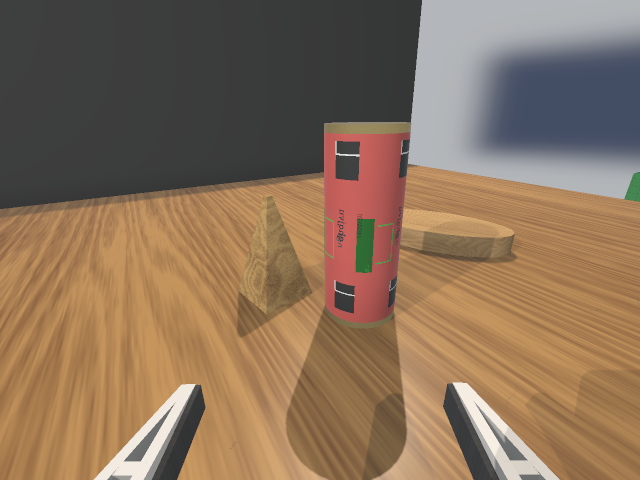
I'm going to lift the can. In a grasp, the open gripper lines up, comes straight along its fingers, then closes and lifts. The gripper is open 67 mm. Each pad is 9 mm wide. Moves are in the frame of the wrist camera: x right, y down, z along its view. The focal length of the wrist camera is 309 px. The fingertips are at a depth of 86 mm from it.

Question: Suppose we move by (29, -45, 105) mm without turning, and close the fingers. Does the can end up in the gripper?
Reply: No
